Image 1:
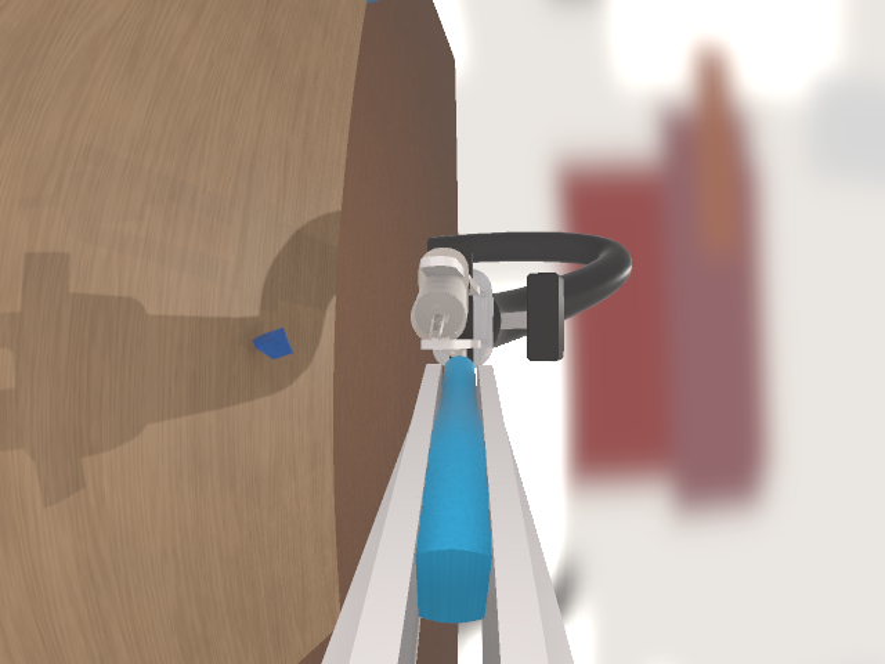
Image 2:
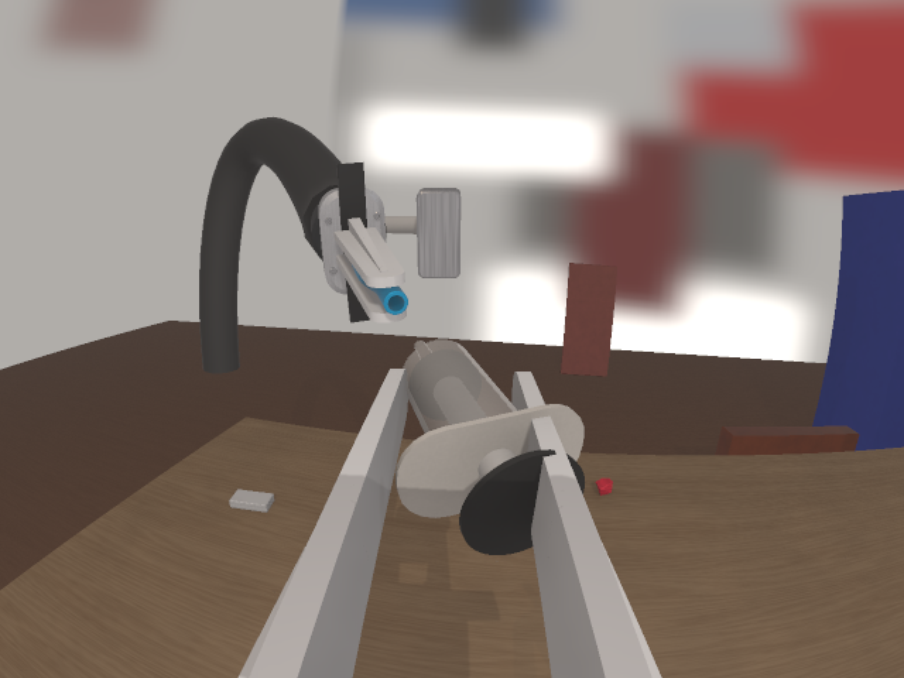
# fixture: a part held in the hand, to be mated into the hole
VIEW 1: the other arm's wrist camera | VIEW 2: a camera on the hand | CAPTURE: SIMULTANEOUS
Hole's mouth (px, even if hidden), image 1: (459, 369)
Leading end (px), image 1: (435, 335)
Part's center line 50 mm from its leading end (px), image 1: (441, 301)
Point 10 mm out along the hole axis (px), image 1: (459, 357)
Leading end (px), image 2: (419, 345)
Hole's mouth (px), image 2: (396, 303)
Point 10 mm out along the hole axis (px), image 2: (401, 311)
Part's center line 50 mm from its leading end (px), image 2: (469, 422)
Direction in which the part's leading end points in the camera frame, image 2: [-0.31, -0.38, 0.87]
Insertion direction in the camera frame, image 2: [-0.31, -0.38, 0.87]
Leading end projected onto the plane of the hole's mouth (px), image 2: (405, 323)
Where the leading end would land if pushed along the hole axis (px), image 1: (430, 359)
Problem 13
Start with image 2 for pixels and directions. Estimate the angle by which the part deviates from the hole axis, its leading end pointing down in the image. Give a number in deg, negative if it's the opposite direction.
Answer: 0
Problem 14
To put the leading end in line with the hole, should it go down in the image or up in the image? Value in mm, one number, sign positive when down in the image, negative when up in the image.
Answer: -9
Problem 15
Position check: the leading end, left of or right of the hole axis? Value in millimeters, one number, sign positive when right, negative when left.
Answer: 3
